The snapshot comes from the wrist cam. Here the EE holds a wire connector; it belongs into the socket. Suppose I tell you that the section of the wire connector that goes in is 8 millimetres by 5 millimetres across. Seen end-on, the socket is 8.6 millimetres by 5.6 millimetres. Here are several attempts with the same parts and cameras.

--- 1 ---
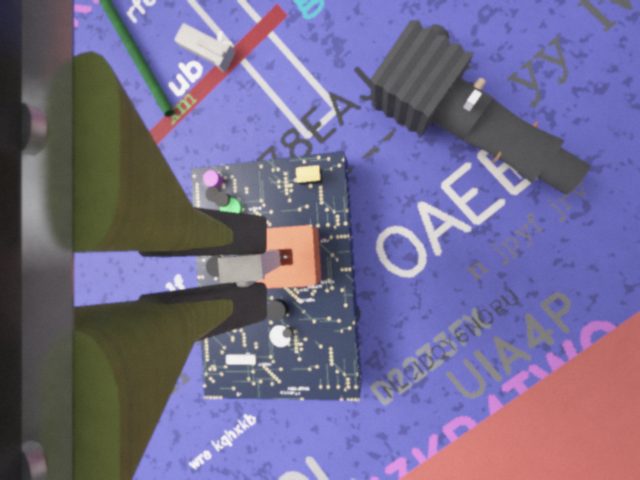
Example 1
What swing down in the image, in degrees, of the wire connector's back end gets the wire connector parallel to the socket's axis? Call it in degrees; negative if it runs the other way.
-3.6

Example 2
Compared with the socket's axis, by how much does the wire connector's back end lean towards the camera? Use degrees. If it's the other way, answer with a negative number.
5.0

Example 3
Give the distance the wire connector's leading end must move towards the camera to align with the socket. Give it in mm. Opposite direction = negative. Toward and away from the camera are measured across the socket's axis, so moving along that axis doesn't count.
0.0

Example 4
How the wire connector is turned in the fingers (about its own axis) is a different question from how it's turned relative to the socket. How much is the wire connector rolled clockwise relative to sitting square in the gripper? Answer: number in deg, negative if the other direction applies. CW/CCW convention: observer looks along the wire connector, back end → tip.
-4.3

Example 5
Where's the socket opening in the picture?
(280,257)

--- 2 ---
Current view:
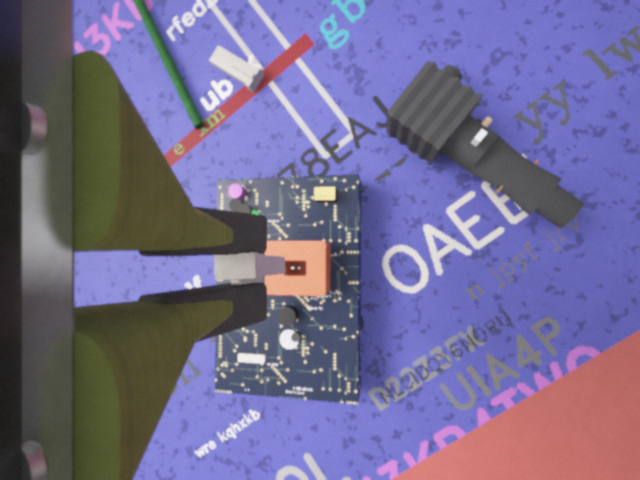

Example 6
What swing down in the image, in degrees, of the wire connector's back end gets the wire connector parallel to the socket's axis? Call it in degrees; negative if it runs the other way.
2.0

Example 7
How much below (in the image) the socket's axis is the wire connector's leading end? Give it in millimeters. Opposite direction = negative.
-1.7

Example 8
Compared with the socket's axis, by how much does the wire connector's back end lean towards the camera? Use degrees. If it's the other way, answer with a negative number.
-0.8

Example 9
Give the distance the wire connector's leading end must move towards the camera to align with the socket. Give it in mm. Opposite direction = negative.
-0.3

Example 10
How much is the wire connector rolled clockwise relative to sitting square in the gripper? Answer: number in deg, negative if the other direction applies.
-3.6

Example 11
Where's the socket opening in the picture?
(294,268)

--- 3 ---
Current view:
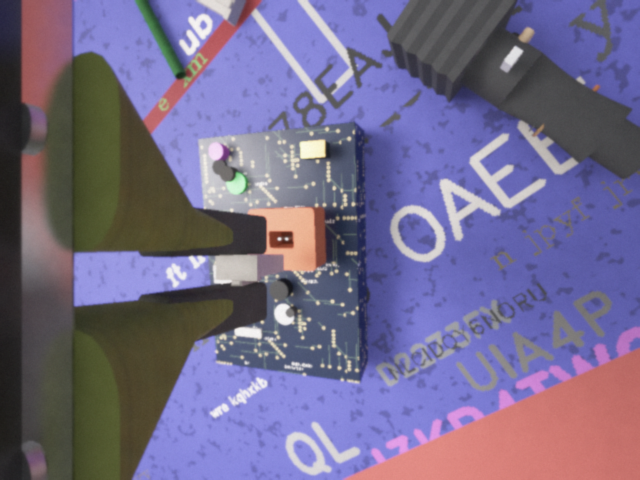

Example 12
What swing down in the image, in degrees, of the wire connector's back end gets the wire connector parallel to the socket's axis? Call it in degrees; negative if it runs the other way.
5.0

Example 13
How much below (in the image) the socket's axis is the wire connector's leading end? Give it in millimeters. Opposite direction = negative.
5.4

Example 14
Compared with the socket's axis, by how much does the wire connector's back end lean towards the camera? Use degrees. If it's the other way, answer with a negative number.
10.9

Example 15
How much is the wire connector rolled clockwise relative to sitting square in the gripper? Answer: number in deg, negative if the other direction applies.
0.0

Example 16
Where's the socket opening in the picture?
(281,239)

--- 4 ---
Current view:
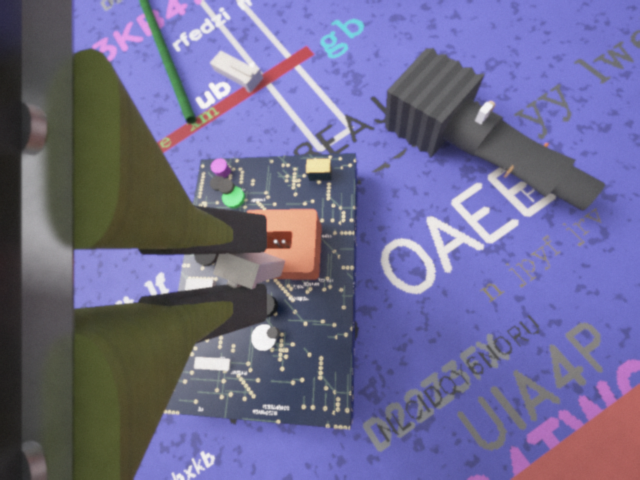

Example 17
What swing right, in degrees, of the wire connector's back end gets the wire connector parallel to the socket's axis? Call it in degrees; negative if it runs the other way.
1.9

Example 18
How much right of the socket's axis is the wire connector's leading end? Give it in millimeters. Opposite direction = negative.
-1.2

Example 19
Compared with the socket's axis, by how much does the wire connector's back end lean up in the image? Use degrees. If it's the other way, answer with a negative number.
-17.1

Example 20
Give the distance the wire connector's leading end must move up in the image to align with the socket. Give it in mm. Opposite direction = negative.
7.9

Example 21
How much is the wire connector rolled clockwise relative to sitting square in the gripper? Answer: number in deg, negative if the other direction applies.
18.6

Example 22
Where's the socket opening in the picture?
(278,239)
